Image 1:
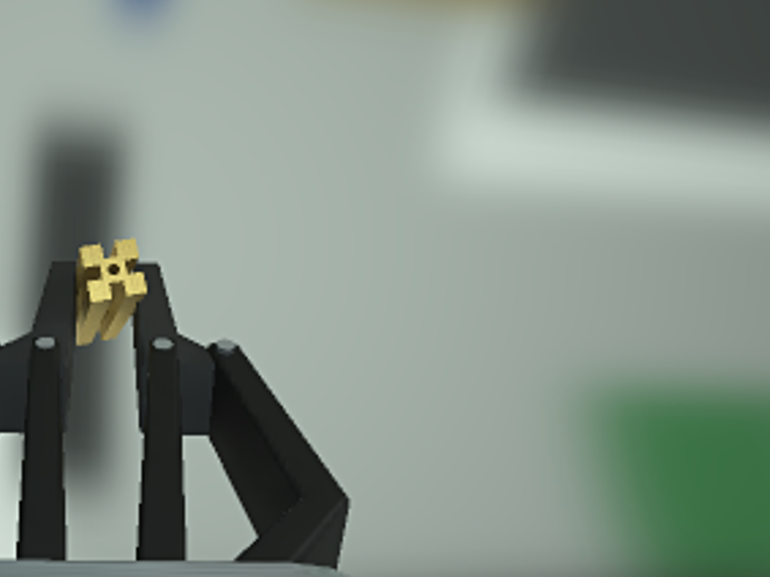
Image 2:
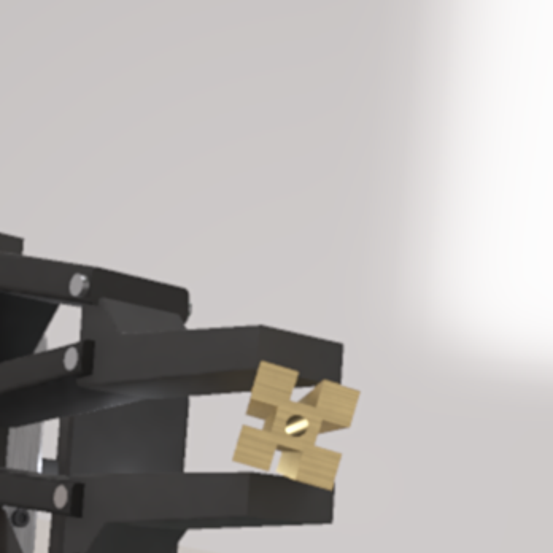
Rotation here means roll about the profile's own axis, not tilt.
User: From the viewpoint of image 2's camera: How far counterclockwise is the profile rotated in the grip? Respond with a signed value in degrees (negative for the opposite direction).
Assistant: -12
